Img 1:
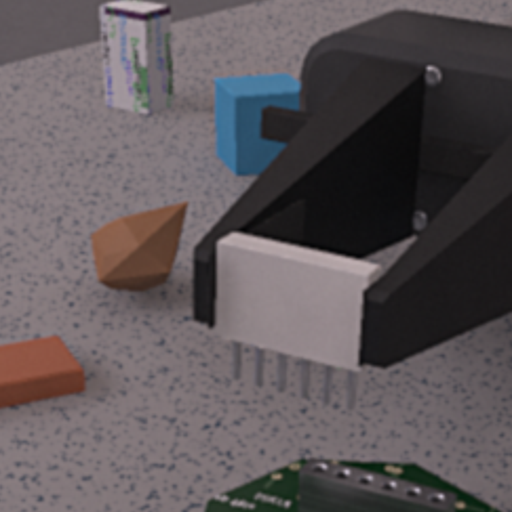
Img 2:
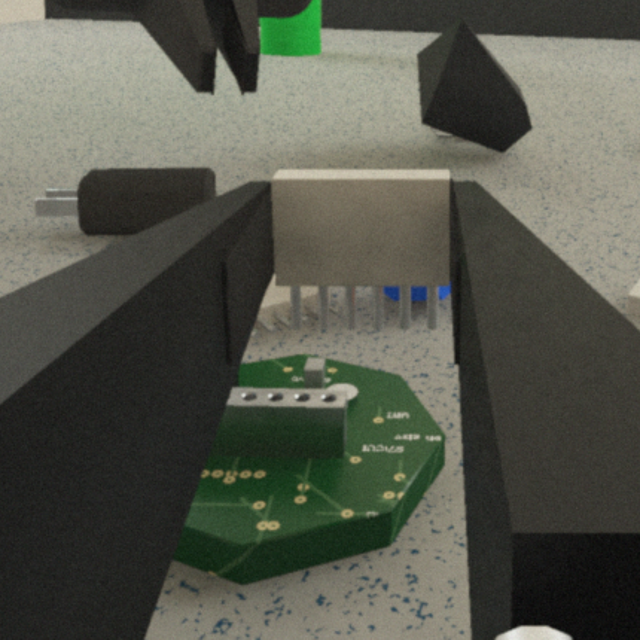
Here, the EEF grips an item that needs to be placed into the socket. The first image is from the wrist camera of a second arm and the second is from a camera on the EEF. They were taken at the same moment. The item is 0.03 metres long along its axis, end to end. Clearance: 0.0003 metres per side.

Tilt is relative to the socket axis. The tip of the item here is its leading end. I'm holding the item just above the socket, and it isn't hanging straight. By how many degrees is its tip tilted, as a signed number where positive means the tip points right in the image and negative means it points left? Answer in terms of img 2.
2°

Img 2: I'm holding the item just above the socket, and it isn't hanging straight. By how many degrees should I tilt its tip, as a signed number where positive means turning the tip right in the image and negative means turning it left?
-2°

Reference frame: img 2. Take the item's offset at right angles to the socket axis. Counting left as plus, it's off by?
-19.1 mm

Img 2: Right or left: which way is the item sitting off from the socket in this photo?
right

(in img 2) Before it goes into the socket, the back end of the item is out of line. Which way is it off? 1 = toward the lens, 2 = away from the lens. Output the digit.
1

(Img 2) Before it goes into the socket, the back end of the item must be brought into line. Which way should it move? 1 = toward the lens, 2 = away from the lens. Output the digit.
2

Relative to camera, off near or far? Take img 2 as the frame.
Near

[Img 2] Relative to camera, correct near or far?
Far

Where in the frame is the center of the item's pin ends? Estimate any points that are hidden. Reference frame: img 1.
(292, 393)

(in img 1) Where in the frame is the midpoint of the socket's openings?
(376, 483)

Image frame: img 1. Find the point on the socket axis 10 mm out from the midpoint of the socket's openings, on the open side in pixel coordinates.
(378, 439)

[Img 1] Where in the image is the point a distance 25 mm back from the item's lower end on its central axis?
(297, 276)

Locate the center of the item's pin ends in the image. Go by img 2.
(364, 327)

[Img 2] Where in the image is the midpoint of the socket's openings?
(262, 396)

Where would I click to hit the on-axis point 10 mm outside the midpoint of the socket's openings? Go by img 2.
(262, 347)

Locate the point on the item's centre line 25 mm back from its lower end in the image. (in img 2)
(362, 199)

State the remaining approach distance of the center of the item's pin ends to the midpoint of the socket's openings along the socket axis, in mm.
15.1 mm

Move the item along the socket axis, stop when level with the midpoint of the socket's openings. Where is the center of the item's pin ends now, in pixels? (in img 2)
(363, 402)

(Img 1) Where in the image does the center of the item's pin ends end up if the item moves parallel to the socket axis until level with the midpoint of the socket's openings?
(291, 457)
